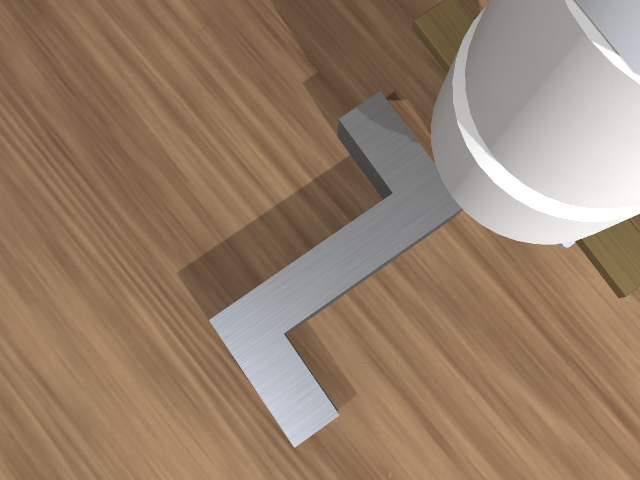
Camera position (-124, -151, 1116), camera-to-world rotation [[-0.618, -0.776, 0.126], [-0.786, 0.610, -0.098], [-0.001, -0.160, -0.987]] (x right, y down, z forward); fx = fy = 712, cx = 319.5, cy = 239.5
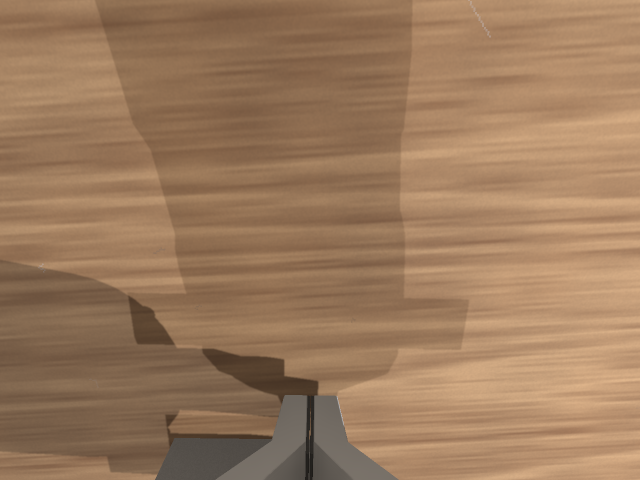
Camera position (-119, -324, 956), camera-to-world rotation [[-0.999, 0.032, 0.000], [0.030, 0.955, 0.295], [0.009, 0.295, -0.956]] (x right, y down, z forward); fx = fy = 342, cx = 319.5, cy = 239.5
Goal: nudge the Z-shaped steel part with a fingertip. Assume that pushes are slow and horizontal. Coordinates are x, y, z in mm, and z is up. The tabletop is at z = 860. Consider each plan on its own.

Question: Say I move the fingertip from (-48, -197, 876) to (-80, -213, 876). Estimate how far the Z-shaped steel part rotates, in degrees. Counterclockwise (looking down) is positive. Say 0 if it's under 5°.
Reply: -20

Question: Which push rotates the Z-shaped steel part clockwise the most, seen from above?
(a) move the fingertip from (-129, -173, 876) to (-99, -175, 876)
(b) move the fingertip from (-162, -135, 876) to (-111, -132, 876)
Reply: (b)

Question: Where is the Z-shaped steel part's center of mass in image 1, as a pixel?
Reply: (338, 266)

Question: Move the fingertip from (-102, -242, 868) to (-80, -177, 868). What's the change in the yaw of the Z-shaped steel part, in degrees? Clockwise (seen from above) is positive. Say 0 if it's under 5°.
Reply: -15

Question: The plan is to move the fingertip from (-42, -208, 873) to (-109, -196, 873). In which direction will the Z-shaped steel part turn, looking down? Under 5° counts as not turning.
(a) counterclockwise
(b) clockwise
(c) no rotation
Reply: b

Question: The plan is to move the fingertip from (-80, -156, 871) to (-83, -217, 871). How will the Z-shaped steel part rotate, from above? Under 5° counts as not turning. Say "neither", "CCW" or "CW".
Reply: CW

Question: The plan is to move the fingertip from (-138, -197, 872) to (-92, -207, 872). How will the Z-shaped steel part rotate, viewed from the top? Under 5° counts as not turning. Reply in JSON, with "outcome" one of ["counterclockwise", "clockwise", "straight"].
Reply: {"outcome": "counterclockwise"}
